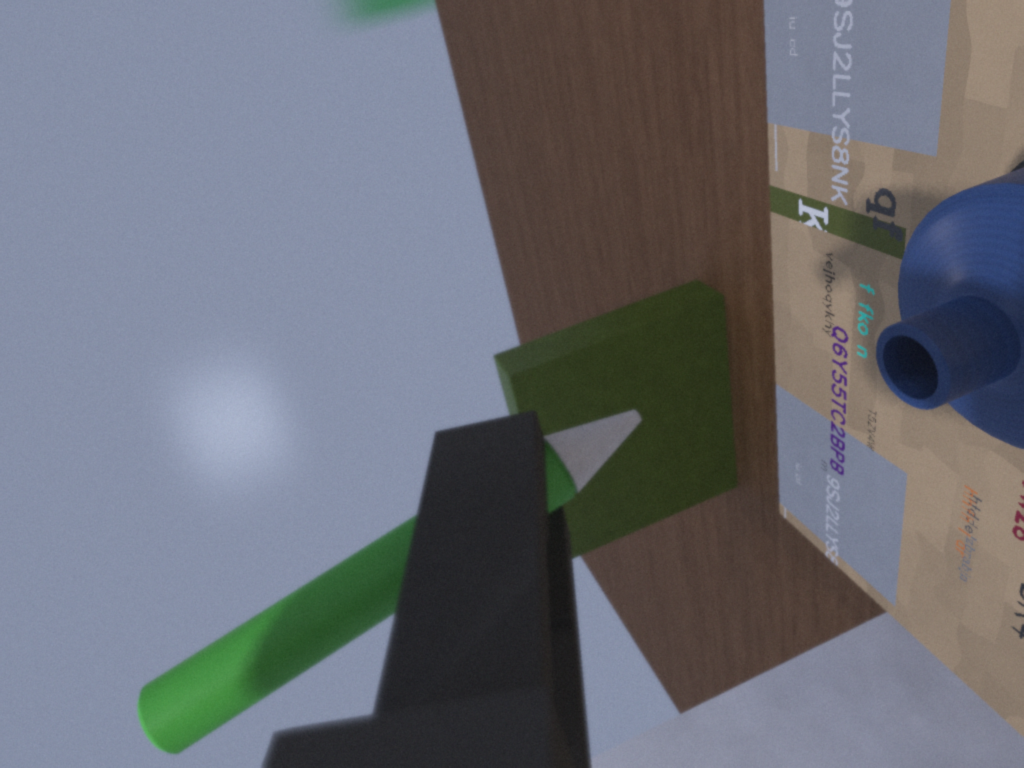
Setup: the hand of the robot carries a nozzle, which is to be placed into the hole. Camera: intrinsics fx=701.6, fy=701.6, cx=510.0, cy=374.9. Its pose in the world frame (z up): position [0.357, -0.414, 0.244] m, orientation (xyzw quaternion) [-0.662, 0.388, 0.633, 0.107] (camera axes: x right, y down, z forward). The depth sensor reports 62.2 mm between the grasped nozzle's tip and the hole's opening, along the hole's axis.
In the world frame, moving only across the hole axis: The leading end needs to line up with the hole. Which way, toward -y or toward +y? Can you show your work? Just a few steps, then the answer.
Move toward the bottom of the picture ≈ 11.5 mm, along [-0.50, -0.86, 0.00]
Move further from the camera ≈ 10.9 mm, along [-0.86, 0.50, 0.00]
y: 11.5 × -0.86 + 10.9 × 0.5 = -4.4 mm
=> -y
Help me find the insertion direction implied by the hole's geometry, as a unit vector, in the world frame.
[0.00, 0.00, -1.00]
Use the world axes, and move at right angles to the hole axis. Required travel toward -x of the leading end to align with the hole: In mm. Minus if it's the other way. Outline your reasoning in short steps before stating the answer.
Move toward the bottom of the picture ≈ 11.5 mm, along [-0.50, -0.86, 0.00]
Move further from the camera ≈ 10.9 mm, along [-0.86, 0.50, 0.00]
x: 11.5 × -0.5 + 10.9 × -0.86 = -15.1 mm
=> 15.1
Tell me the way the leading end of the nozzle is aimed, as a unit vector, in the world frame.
[0.13, 0.13, -0.98]
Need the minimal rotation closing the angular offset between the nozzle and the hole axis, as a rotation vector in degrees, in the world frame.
[-7, 7, 0]
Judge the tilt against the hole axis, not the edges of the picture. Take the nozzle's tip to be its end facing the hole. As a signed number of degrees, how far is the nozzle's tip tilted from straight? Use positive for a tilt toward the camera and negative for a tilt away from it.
+3°
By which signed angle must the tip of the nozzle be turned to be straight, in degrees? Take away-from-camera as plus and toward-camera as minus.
+3°
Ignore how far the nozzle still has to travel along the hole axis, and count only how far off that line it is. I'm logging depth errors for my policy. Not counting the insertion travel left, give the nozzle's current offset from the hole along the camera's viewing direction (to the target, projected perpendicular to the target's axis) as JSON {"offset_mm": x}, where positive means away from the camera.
{"offset_mm": -10.9}
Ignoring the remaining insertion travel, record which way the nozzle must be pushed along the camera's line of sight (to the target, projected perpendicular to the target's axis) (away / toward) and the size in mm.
Away, 10.9 mm
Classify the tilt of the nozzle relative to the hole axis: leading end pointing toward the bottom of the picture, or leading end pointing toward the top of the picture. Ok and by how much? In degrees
up, 10°
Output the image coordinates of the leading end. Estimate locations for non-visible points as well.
(637, 415)
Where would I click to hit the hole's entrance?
(909, 367)
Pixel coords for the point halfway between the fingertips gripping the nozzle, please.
(504, 482)
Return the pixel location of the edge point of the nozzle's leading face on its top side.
(633, 409)
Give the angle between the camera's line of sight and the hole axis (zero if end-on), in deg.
52°
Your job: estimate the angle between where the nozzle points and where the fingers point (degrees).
68°
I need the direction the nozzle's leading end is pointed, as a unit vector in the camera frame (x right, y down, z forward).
[0.84, -0.51, 0.16]
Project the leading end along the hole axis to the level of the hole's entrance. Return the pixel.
(917, 301)
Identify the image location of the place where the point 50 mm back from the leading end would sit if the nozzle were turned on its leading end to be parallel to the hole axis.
(374, 521)
